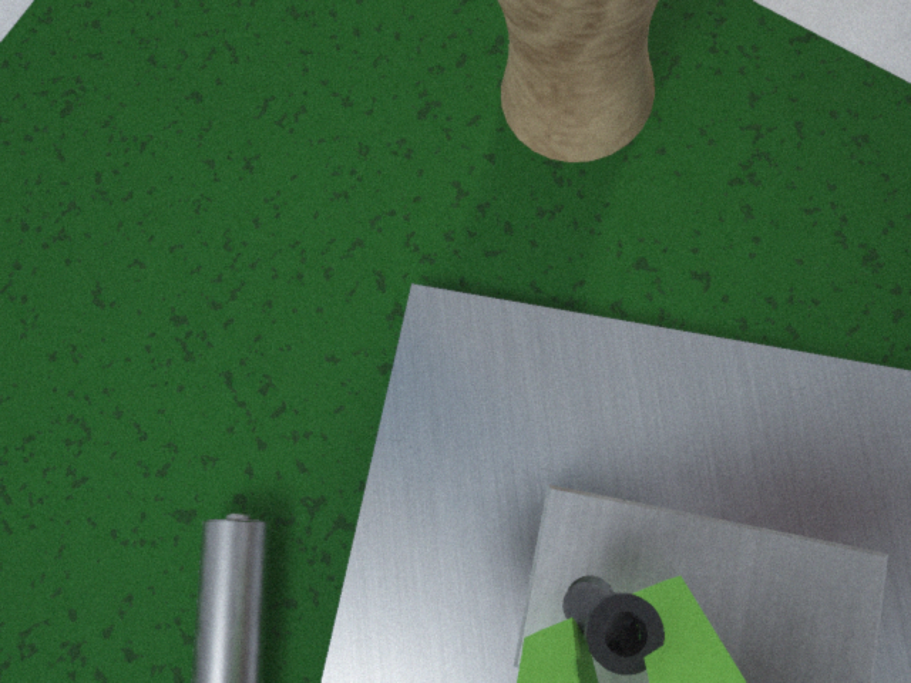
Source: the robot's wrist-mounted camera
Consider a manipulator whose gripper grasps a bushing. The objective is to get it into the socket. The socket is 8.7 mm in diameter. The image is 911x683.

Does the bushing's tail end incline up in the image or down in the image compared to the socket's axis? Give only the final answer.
Down

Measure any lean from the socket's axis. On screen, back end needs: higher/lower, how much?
Higher, 2°

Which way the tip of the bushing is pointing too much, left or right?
It points too much to the left.

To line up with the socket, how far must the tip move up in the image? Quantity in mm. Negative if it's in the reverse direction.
-0.4

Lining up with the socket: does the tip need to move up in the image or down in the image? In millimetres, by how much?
Down, 0.4 mm

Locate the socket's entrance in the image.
[590, 601]

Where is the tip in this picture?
[585, 605]

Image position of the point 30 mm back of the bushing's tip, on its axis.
[623, 633]

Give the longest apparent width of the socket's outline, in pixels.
52 px

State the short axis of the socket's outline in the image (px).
50 px

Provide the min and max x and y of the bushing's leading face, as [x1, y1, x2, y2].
[562, 582, 607, 629]

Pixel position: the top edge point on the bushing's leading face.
[584, 582]

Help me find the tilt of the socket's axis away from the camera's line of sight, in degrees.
4 degrees

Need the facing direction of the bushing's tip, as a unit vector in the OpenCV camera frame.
[-0.03, 0.17, 0.99]

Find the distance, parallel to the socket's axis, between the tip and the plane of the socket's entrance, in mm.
Hard to tell from nearly end-on: probably 15 to 32 mm. A look from the side would settle it.

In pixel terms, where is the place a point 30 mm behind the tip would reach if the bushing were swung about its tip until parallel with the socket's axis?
[589, 622]

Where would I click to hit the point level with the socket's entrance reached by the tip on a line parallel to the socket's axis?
[583, 599]
